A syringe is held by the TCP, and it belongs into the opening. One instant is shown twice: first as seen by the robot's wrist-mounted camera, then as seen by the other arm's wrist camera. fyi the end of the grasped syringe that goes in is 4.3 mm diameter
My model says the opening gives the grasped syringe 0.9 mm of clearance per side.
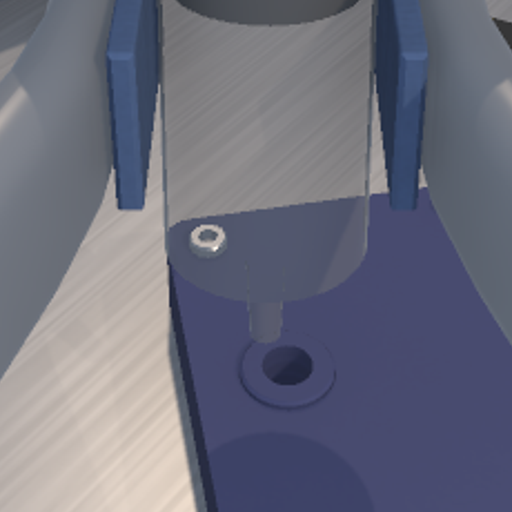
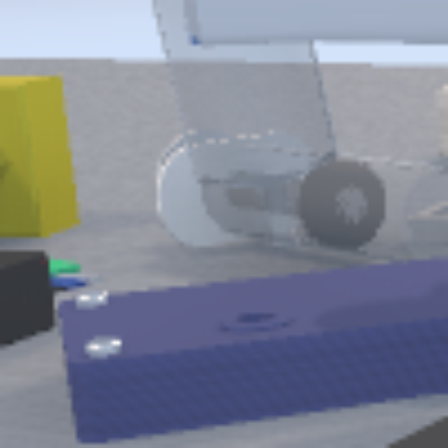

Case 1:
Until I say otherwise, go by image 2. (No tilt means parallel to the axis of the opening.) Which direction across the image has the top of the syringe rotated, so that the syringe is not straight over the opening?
Left

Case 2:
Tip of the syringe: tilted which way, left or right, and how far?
7° to the right
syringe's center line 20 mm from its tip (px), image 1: [266, 182]
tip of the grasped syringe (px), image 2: [286, 246]
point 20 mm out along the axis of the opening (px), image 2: [243, 195]

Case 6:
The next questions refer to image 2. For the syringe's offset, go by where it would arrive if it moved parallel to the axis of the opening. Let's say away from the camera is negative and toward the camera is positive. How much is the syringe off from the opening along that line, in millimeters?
+3.1 mm

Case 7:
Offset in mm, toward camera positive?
3.1 mm
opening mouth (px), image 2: [255, 317]
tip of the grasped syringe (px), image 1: [265, 333]
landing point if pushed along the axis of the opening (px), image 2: [293, 318]
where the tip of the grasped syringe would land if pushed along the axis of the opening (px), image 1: [265, 405]
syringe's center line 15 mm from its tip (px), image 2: [264, 153]

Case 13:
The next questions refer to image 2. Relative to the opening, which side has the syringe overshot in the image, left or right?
Right

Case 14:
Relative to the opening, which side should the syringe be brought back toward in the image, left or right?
Left
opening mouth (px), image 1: [287, 365]
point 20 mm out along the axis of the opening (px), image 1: [288, 242]
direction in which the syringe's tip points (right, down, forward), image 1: [-0.01, 0.92, 0.40]

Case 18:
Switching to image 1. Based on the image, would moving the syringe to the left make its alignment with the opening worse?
Yes

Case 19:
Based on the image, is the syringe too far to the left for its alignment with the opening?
Yes
